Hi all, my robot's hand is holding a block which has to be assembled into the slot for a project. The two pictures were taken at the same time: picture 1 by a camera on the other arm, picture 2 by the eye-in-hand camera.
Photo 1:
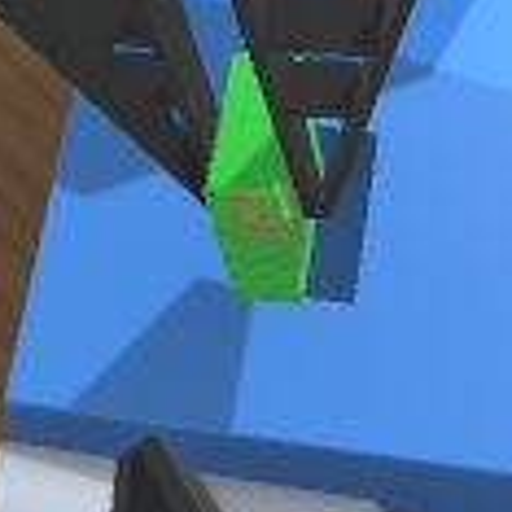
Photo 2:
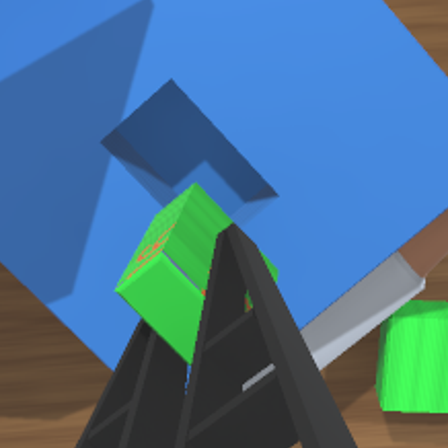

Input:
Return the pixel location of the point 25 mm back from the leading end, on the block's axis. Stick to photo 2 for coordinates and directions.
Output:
x=189, y=320
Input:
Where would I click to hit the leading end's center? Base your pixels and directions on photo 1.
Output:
x=280, y=237
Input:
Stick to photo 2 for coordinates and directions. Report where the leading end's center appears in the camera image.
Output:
x=218, y=241
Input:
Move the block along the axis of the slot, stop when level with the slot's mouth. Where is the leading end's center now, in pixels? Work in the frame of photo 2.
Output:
x=220, y=222
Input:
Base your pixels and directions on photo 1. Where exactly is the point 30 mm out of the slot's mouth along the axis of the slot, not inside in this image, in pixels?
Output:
x=316, y=83
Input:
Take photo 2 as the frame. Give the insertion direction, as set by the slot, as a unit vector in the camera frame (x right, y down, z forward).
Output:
[-0.03, -0.23, 0.97]
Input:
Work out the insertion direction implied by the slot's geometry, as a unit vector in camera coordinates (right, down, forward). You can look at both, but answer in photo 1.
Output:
[0.02, 0.44, 0.90]
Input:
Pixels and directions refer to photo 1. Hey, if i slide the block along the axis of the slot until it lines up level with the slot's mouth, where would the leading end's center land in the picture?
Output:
x=278, y=272
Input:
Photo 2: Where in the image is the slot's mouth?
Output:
x=190, y=169
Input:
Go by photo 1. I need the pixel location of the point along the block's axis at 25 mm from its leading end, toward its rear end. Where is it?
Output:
x=254, y=127
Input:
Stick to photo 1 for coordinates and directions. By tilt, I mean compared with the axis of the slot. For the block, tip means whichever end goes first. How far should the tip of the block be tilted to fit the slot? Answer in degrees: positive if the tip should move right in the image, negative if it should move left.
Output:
-8°
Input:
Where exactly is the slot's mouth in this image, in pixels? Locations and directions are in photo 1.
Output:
x=308, y=209
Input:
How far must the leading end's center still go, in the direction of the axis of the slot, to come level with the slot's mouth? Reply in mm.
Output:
9.5 mm
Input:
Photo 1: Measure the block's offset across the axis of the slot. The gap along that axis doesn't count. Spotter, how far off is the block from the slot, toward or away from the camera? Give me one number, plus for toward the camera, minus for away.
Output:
+9.7 mm
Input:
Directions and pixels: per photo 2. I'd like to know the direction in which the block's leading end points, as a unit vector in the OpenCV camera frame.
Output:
[0.08, -0.31, 0.95]
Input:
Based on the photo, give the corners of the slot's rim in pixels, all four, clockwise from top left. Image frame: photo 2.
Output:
x=99, y=141, x=171, y=78, x=279, y=195, x=209, y=256
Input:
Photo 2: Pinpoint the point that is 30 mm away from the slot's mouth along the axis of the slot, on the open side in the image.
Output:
x=175, y=227
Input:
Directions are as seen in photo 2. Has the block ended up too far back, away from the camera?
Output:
Yes
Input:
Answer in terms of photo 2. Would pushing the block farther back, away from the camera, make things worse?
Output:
Yes
